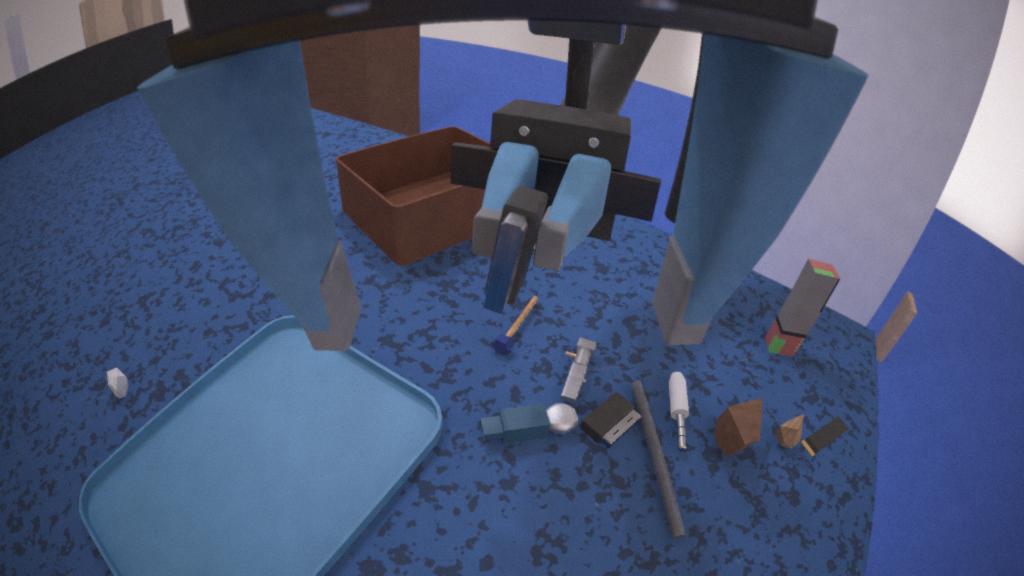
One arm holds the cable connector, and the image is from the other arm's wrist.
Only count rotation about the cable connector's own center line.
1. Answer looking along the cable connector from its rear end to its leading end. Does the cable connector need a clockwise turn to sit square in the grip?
yes
